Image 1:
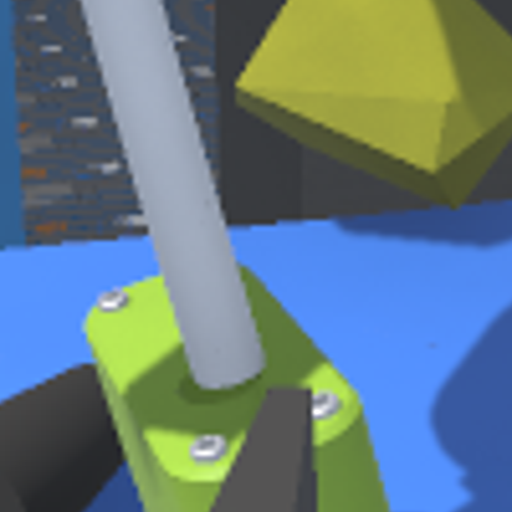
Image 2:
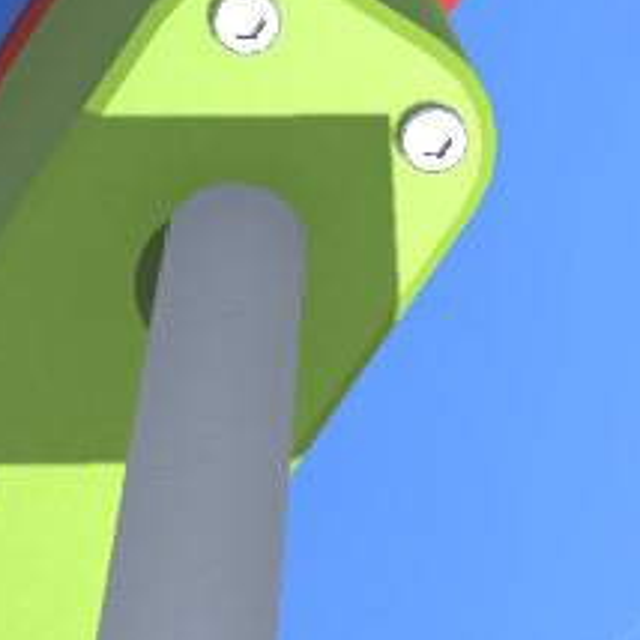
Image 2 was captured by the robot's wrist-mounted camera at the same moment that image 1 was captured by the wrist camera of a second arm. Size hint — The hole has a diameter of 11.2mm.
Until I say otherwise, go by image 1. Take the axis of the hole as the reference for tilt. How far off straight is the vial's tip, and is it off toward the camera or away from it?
8.6°, toward the camera
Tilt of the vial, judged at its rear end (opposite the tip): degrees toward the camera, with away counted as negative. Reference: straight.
-8.6°
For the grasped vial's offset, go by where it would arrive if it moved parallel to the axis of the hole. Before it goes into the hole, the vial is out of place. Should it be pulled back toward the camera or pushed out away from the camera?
Pushed out
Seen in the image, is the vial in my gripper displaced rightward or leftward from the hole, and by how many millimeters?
Rightward, 2 mm
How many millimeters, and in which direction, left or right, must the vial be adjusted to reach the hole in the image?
2 mm, left
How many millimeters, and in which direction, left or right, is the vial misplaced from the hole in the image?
2 mm, right
